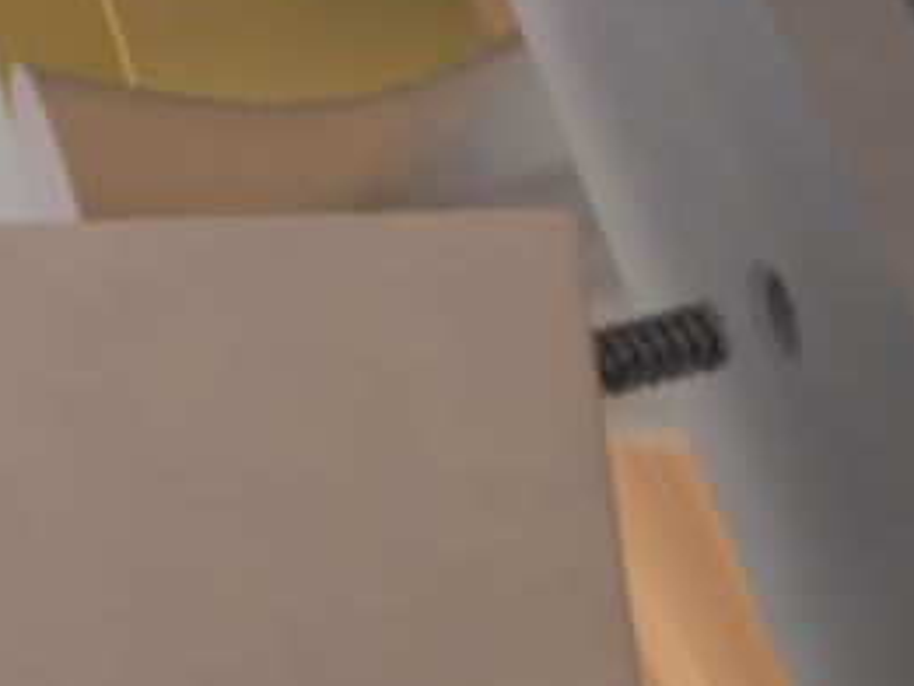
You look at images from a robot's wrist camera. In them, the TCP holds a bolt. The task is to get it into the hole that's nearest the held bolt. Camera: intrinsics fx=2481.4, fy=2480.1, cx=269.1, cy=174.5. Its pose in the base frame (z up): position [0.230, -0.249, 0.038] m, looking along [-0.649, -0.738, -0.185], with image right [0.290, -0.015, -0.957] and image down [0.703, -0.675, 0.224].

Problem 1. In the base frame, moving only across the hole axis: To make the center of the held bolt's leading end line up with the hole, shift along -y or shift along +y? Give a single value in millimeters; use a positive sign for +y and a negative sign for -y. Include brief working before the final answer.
Move toward the bottom of the picture ≈ -0.1 mm, along [0.82, -0.58, 0.00]
Move to the far side ≈ 0.6 mm, along [-0.58, -0.82, 0.00]
y: -0.1 × -0.58 + 0.6 × -0.82 = -0.4 mm
Answer: -0.4

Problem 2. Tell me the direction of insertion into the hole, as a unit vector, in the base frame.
[0.00, 0.00, -1.00]

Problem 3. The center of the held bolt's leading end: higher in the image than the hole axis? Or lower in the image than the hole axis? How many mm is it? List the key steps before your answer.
Tip at (716, 334), hole at (772, 317)
Gap along the axis ≈ 2.7 mm
Pushed straight in, it lands at (779, 318)
Its miss has a component of 2.6 px toward the bottom of the picture
Scale that way ≈ 25.17 px/mm
Offset = 2.6 / 25.17 = 0.1 mm
Answer: lower, 0.1 mm

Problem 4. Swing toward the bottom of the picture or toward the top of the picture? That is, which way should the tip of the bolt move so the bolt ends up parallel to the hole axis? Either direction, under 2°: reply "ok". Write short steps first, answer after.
Tip at (716, 334)
10 mm back along its center line: (478, 394)
If it were straight, that would be at (478, 394)
The difference has a component of 0.0 px toward the bottom of the picture
At about 25.86 px/mm, that's 0.0 / 25.86 = 0.0 mm
Its back end leans asin(0.0 / 10) = 0° that way
Answer: ok

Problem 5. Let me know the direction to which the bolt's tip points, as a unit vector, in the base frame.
[0.00, 0.00, -1.00]

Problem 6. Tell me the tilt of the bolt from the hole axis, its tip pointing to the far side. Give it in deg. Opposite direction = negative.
0

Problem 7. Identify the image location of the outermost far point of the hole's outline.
(757, 321)

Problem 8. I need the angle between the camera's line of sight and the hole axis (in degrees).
69°

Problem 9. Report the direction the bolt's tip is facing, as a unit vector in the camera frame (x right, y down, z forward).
[0.96, -0.22, 0.18]

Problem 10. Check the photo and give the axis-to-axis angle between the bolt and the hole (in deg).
0°
